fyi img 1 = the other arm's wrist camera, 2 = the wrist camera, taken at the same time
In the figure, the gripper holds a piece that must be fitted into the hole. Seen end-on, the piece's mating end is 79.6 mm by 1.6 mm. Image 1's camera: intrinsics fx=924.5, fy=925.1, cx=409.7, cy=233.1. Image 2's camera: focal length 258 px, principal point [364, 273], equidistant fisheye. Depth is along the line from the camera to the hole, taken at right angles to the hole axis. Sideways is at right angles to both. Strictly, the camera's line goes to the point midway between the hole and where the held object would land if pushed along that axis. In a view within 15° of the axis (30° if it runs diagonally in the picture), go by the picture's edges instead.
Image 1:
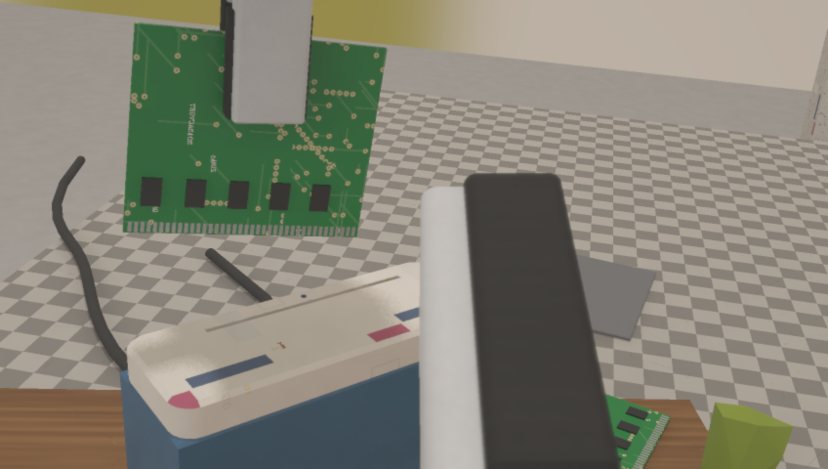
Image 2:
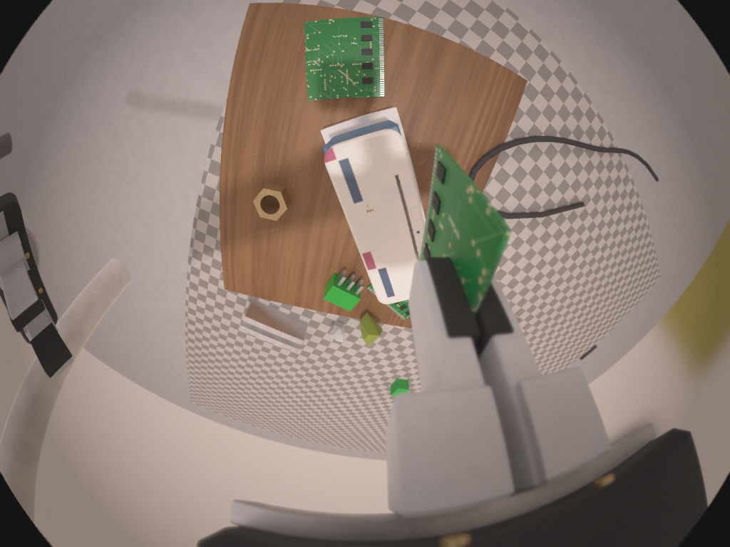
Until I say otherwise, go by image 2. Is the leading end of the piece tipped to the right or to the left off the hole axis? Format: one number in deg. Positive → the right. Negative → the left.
2.9

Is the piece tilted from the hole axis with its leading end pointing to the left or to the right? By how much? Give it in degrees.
right, 2.9 degrees

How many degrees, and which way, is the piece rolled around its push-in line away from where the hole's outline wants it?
17.6° clockwise.

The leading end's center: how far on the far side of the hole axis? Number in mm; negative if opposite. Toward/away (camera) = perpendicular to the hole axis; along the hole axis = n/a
-20.0

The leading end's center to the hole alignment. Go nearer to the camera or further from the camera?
further

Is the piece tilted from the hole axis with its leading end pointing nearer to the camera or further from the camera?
nearer

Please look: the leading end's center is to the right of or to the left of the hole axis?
right

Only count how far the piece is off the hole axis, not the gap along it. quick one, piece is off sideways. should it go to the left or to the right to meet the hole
to the left
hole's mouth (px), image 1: [309, 301]
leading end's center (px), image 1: [244, 234]
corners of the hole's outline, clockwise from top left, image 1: [208, 328], [395, 275], [398, 278], [211, 330]
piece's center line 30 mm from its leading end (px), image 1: [253, 151]
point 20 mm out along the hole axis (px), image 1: [310, 251]
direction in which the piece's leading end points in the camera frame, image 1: [-0.17, 0.91, 0.38]
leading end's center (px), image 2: [427, 220]
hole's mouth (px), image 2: [411, 233]
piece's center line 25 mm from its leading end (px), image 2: [437, 250]
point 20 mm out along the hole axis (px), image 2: [417, 249]
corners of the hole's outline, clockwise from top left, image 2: [395, 177], [398, 177], [423, 278], [421, 279]
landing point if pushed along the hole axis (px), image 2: [417, 200]
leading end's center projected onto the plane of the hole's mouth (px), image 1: [245, 306]

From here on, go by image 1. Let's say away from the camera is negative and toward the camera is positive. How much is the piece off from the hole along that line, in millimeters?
+3.2 mm

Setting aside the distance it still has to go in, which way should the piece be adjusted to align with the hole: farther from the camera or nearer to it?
Farther

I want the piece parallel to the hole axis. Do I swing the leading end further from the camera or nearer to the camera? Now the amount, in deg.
further, 1.2 degrees
